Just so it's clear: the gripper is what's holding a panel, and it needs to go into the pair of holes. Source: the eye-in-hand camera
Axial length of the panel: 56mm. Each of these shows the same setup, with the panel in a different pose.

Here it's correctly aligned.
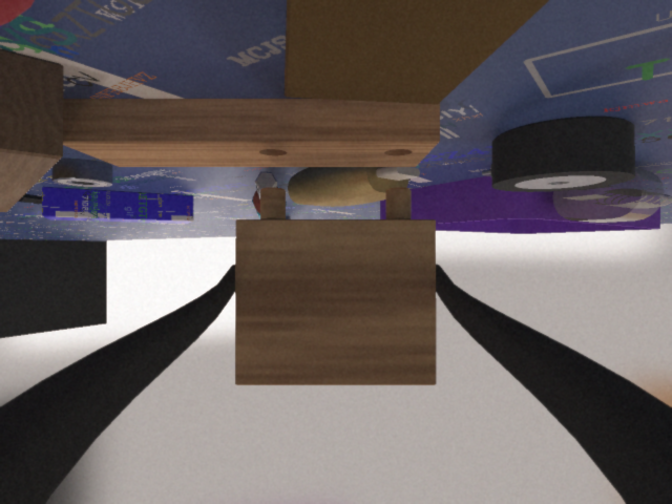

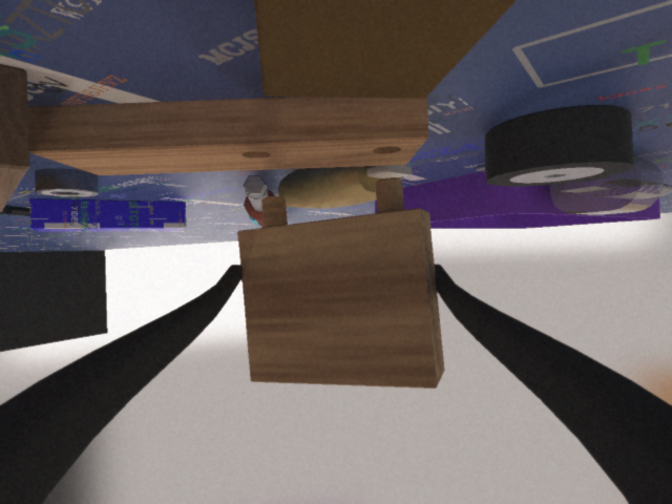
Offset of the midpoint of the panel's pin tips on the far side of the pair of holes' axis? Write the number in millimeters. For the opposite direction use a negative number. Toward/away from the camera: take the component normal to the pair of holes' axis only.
5.0
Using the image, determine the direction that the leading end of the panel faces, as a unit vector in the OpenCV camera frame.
[-0.09, -1.00, 0.01]

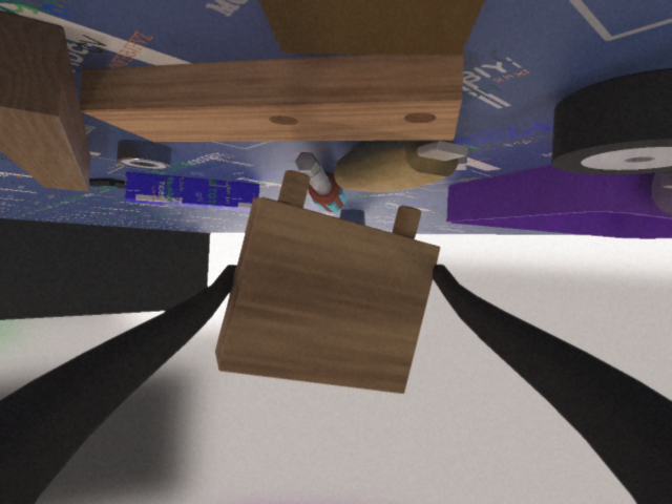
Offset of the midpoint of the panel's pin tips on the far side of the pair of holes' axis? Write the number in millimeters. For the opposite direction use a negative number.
11.9
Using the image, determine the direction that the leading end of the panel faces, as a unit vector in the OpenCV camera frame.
[0.24, -0.97, 0.00]

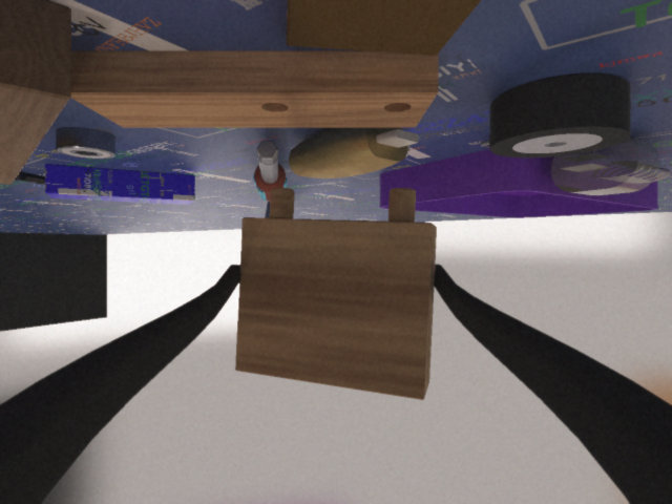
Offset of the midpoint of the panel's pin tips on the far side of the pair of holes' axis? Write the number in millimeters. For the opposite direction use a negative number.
-2.9
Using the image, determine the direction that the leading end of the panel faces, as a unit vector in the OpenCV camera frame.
[0.05, -1.00, -0.01]

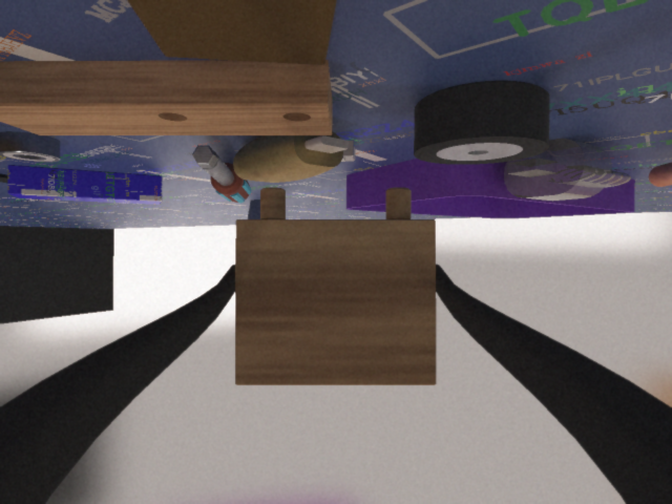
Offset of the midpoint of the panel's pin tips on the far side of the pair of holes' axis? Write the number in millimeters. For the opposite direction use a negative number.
-4.1
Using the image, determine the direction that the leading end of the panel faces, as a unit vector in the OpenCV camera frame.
[0.00, -1.00, 0.01]

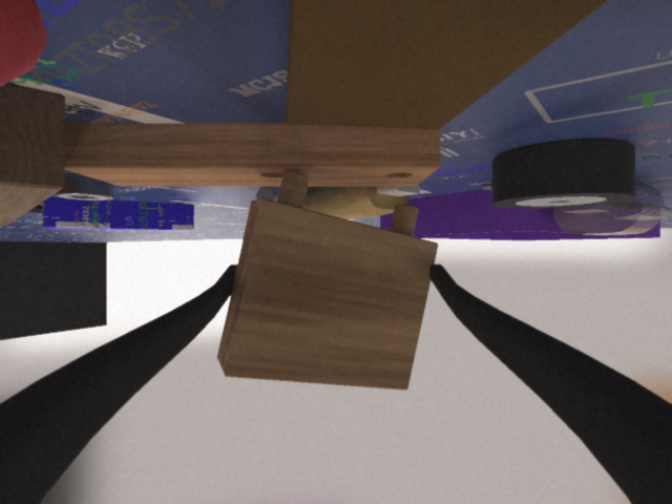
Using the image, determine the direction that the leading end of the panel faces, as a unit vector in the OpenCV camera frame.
[0.21, -0.98, 0.01]

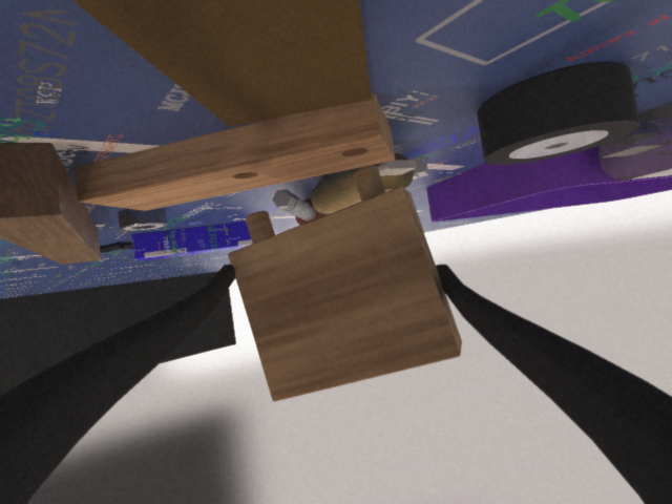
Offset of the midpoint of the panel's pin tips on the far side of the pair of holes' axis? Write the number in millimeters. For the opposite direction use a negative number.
-5.7
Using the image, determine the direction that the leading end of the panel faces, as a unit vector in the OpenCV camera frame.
[-0.31, -0.95, 0.08]

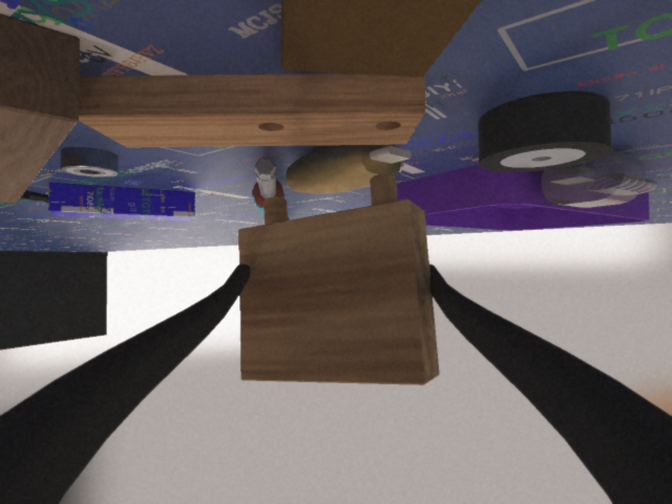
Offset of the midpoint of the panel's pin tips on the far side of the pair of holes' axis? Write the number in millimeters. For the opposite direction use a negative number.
-4.5
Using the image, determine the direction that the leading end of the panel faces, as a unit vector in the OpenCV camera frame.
[-0.05, -0.99, 0.16]
